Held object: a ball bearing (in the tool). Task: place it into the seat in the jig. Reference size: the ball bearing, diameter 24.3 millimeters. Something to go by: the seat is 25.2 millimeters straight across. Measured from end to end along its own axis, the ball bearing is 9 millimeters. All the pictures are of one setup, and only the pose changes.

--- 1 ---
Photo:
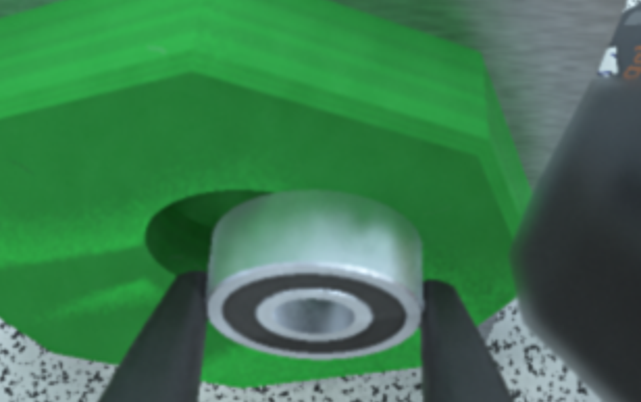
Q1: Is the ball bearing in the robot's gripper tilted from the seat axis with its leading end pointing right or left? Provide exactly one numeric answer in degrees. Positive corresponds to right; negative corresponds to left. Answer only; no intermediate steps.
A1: 0
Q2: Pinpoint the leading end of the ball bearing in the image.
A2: [316, 246]
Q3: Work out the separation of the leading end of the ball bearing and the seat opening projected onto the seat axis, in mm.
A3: 0.2

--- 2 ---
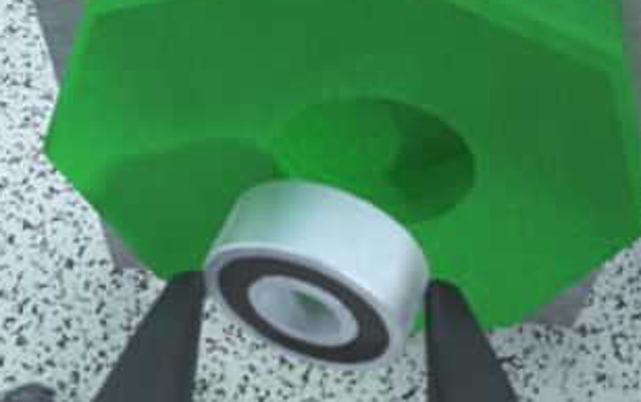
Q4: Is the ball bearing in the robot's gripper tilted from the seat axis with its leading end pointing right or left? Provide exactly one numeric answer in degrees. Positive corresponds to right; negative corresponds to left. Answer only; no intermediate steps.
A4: 12
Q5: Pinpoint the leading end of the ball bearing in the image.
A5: [329, 249]
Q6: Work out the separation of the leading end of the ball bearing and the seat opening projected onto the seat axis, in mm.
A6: 11.1

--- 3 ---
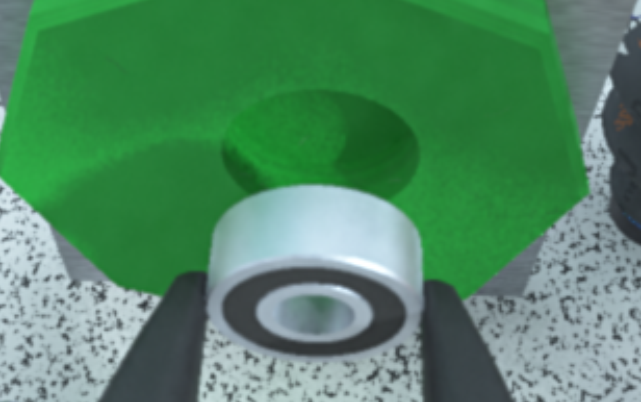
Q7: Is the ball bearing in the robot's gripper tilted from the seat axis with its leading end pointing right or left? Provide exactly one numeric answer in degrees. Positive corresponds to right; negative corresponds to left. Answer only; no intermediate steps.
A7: 0
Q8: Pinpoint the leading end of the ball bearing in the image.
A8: [316, 247]
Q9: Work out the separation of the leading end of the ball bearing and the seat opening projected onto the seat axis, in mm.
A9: 13.5

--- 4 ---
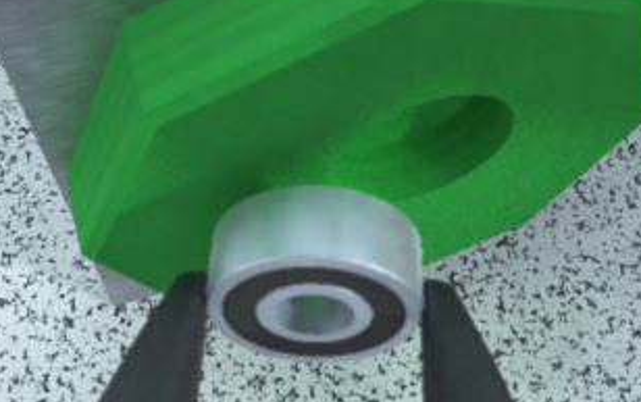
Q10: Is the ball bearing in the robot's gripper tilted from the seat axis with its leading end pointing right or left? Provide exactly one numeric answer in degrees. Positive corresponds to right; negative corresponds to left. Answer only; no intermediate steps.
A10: 16
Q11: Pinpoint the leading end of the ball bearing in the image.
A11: [316, 247]
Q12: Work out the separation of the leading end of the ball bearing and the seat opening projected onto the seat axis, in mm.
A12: 9.2

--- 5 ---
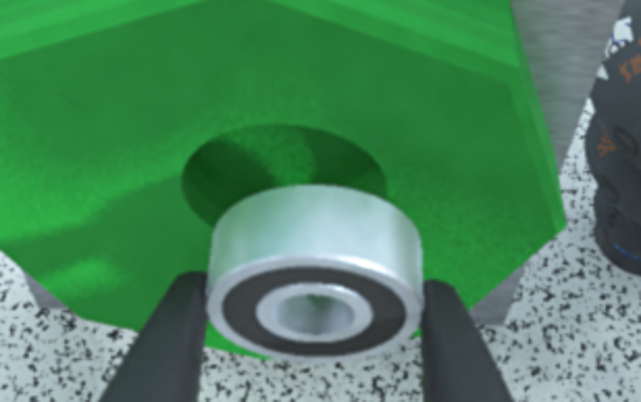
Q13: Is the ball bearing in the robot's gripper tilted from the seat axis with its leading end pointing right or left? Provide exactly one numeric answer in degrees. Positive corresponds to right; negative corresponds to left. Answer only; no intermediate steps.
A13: 0
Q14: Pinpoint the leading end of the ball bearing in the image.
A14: [316, 247]
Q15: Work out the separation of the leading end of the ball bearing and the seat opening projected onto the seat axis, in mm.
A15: 7.3

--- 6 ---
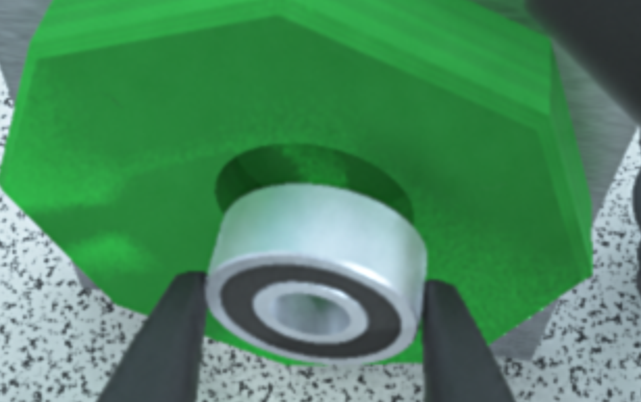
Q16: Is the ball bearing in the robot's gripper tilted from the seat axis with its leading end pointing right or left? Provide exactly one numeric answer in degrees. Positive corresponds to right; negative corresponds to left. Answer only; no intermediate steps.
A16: 0
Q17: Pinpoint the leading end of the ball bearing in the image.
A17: [323, 248]
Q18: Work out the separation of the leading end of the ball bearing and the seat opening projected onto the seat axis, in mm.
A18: 7.1

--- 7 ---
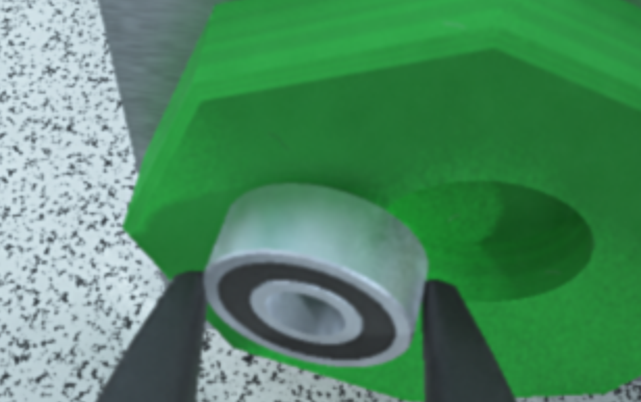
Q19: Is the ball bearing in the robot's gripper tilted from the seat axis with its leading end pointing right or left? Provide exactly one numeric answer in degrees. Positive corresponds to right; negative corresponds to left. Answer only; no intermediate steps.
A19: 7
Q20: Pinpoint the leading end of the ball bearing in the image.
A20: [325, 248]
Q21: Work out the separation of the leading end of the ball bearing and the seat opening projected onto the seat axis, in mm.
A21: 1.7
